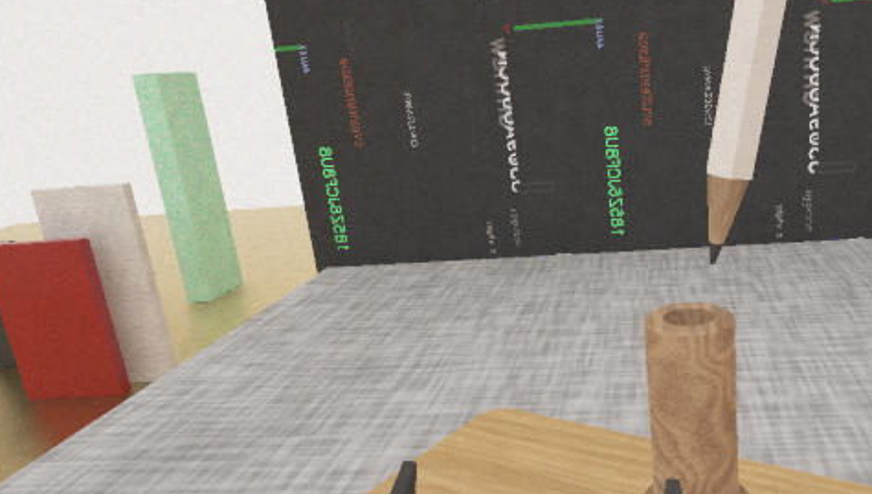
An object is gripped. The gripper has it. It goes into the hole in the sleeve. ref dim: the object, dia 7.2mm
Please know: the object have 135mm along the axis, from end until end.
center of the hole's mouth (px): [688, 316]
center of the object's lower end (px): [712, 263]
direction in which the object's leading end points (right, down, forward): [-0.11, 0.93, 0.34]
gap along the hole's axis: 8.6 mm
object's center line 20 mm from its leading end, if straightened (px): [708, 128]
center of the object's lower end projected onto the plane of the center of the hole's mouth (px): [714, 317]
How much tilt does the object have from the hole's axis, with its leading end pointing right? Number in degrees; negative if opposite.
-11.2
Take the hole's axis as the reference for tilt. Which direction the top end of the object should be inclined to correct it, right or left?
It should be inclined to the left.
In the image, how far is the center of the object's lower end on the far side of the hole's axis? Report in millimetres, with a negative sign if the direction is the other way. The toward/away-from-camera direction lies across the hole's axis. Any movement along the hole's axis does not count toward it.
-0.7
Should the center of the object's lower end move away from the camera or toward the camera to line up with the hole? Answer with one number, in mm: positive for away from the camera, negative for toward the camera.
0.7
